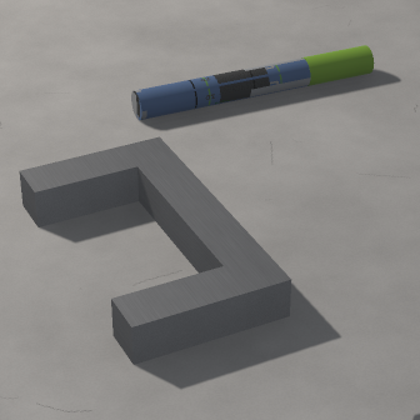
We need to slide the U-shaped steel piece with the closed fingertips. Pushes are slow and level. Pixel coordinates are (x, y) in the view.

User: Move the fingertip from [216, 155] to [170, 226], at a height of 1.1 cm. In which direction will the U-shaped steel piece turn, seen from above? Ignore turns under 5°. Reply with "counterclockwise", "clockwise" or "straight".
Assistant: counterclockwise
